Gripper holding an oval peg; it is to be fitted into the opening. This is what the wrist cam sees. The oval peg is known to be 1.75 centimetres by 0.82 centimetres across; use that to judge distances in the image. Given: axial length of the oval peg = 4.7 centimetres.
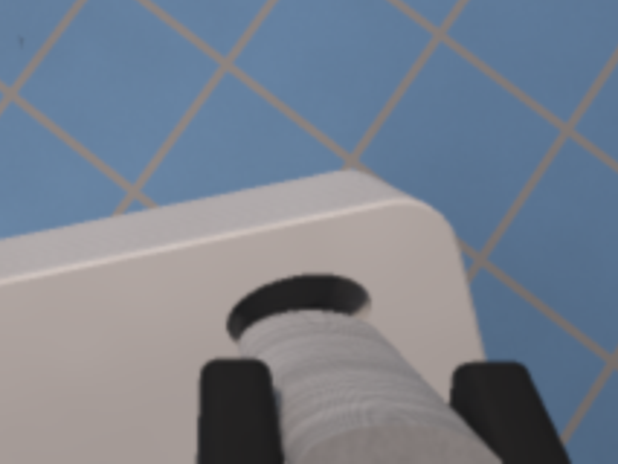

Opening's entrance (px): (299, 314)
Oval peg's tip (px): (313, 347)
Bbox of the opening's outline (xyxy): [226, 273, 371, 355]
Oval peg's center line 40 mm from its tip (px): (383, 452)
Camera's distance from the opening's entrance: 17.9 cm

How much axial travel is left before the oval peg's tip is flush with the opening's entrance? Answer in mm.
Can't tell exactly from nearly end-on: probably 7 to 26 mm. A side view would settle it.
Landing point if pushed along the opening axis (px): (301, 330)

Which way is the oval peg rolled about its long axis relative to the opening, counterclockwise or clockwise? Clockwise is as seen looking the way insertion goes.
Clockwise

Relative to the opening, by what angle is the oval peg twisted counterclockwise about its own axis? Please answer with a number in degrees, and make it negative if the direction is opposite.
-11.6

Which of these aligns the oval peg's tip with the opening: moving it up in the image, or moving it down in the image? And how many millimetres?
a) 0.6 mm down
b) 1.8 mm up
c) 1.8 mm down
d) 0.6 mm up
b

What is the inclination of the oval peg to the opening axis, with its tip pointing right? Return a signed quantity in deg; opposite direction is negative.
-0.1
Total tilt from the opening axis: 0.1°
